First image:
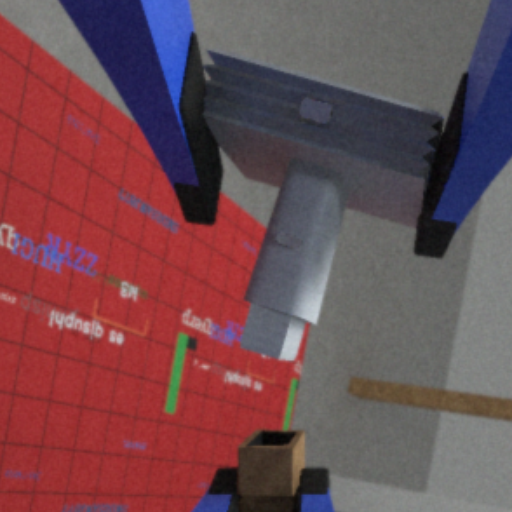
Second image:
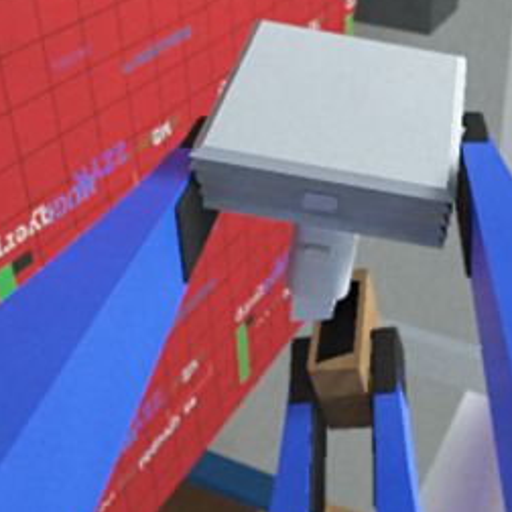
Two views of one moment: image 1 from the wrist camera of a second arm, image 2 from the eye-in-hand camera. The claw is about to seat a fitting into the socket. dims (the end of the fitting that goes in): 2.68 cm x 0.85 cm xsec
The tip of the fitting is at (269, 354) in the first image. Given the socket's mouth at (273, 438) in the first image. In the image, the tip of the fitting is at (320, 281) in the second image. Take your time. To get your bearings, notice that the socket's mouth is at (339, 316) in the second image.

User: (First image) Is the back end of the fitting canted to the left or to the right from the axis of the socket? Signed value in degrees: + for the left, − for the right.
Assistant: -17

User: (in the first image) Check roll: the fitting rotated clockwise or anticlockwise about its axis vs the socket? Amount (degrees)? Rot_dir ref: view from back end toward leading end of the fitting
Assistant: Clockwise, 4 deg

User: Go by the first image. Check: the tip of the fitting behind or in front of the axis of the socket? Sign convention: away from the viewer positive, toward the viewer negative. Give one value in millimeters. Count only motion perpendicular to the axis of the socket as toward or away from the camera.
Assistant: -6.0

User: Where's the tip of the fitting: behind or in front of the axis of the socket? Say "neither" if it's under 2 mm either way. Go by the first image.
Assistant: In front

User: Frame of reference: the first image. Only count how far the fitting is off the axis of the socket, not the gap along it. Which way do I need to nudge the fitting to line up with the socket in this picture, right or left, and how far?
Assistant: Right, 0.8 mm

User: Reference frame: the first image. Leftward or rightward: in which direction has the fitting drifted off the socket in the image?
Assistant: Leftward
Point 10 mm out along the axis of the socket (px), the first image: (273, 396)
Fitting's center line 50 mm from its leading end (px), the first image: (334, 130)
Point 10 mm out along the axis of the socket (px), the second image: (331, 290)
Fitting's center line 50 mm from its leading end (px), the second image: (343, 105)
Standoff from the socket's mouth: 19.9 mm
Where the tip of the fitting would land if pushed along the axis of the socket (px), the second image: (336, 336)
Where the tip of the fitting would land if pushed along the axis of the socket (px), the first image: (270, 441)
